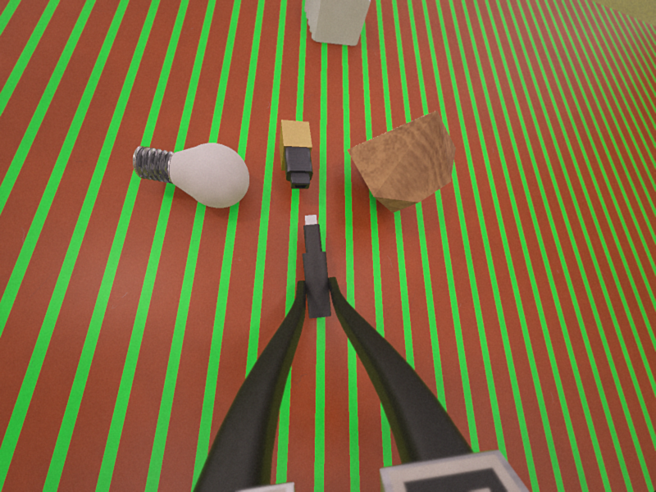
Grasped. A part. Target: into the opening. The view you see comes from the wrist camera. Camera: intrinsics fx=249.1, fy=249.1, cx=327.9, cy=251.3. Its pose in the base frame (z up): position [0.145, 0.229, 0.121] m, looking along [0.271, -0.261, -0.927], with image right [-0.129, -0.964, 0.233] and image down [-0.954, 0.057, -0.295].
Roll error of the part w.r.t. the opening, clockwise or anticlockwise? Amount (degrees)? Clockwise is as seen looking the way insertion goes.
Unclear from this view: probably between 22° clockwise and 17° anticlockwise. A closer look or another angle would help.

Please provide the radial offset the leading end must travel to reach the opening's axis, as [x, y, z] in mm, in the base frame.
[0.0, 3.3, 0.5]

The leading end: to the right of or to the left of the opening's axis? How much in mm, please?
right, 3 mm

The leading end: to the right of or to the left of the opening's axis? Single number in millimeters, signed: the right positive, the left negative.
3

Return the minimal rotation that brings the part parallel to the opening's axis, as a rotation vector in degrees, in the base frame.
[0, 8, 0]

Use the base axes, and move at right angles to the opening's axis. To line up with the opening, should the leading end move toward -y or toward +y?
+y

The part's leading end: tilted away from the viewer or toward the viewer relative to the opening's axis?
toward

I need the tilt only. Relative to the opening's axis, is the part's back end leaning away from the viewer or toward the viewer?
away
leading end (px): [310, 215]
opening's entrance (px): [300, 186]
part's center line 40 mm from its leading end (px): [318, 300]
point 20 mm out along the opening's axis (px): [304, 224]
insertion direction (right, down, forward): [-0.13, -0.95, 0.27]
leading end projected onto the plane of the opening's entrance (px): [307, 187]
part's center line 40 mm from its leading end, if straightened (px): [320, 300]
